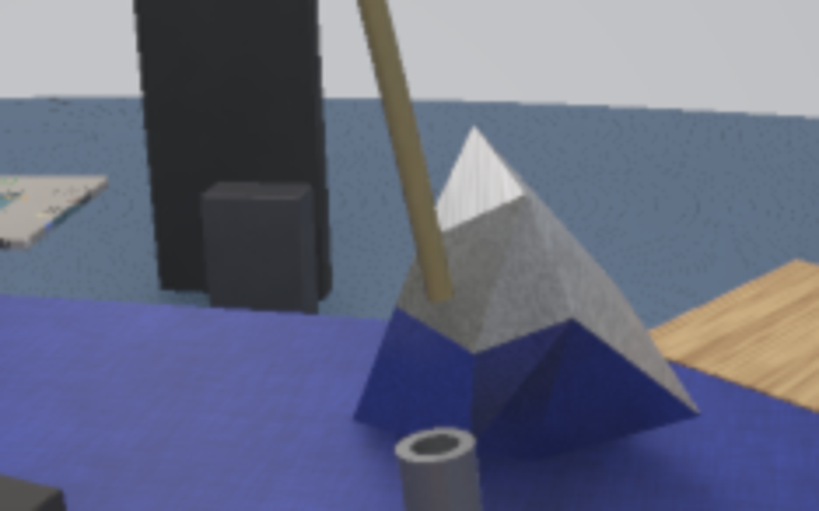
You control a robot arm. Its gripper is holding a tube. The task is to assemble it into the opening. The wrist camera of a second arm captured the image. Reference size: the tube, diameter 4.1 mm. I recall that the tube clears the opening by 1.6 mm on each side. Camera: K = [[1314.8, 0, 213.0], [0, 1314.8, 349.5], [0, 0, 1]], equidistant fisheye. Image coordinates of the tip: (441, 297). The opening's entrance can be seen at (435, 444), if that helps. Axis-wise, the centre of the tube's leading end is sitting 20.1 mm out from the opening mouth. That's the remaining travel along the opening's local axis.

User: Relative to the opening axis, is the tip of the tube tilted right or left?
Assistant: right
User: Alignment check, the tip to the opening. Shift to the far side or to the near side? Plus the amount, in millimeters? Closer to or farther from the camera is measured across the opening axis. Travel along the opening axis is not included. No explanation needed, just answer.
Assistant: near side, 6.2 mm
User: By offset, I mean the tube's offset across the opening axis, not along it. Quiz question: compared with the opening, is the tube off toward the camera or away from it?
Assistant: Away from it
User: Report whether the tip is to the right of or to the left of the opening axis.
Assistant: right
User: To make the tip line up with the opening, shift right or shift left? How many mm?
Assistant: left, 3.6 mm
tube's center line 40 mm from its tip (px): (377, 24)
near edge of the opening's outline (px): (436, 455)
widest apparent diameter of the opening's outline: 51 px
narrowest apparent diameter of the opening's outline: 20 px
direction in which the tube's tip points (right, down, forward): [0.26, 0.91, 0.31]
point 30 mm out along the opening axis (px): (407, 244)
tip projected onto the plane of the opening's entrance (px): (457, 425)
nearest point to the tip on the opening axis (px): (417, 313)
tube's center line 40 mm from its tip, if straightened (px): (400, 20)
